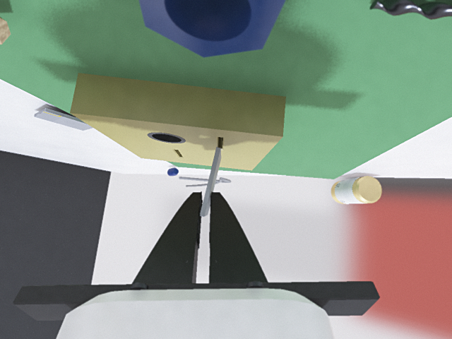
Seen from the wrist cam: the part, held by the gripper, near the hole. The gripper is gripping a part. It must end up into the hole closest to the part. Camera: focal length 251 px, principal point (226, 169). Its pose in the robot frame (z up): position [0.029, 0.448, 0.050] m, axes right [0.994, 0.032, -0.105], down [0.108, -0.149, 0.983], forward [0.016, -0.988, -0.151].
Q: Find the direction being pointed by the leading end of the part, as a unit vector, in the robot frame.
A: [0.12, 0.00, -0.99]
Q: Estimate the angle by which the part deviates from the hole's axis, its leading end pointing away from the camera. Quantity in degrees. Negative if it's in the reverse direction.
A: 0
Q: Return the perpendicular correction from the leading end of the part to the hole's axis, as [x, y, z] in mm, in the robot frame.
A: [0.0, 0.0, 0.0]
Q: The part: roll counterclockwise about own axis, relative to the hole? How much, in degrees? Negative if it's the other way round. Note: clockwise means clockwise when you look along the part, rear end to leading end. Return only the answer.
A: +1
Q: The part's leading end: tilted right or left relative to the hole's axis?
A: right
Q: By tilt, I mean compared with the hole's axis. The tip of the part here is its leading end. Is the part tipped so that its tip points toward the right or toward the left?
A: Its tip points toward the right.
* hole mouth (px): (220, 144)
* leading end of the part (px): (219, 152)
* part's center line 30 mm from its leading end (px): (205, 211)
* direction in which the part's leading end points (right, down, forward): [0.23, -0.96, 0.15]
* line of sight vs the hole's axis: 76°
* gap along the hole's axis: 4.6 mm
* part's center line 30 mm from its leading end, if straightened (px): (212, 212)
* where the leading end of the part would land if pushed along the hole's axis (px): (220, 144)
